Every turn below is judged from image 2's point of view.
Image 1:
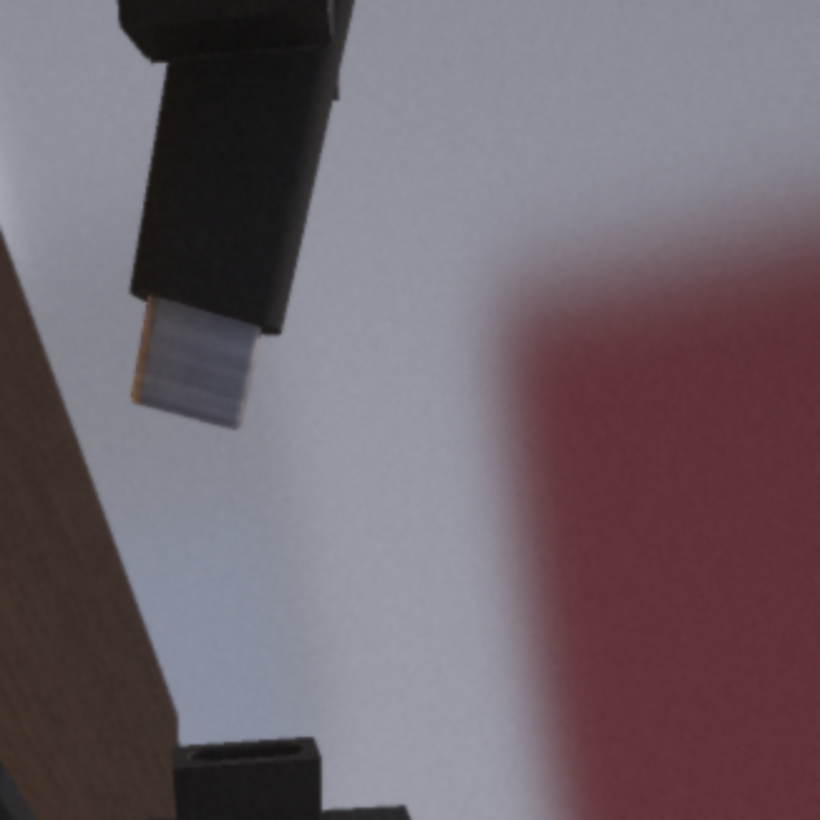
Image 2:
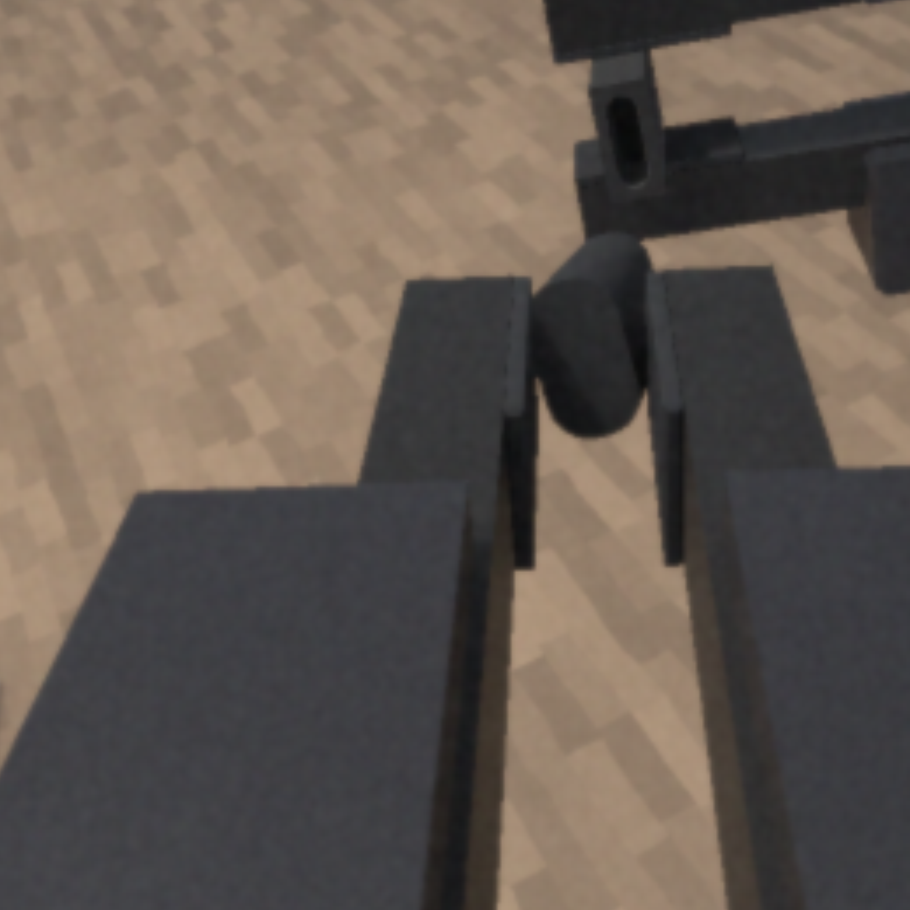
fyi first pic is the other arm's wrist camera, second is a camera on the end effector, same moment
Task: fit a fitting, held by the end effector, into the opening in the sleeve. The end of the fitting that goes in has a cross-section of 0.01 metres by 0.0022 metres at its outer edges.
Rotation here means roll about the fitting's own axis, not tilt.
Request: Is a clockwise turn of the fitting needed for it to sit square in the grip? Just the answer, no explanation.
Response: yes
